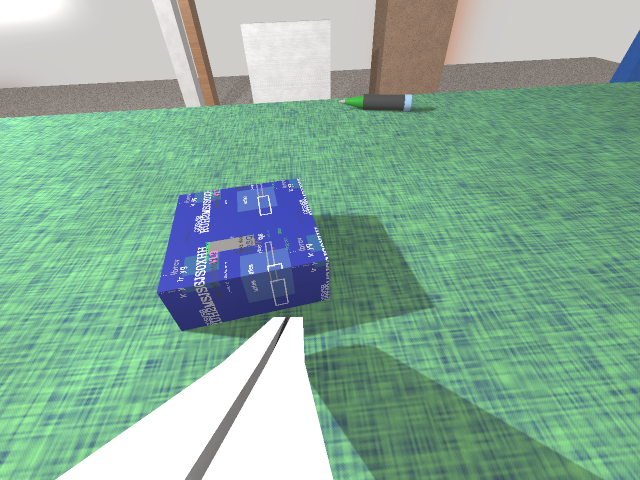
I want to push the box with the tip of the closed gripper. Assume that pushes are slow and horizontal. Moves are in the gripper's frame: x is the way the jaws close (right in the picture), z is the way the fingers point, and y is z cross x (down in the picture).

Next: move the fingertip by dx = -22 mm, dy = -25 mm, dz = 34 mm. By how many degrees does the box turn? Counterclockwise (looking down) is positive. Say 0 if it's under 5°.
0

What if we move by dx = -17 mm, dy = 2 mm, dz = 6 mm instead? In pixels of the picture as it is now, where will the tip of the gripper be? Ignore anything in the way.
[254, 331]

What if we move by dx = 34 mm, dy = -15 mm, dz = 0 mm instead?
[365, 299]

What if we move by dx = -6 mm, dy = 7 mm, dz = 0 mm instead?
[277, 349]

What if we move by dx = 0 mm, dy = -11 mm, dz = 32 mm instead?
[296, 289]
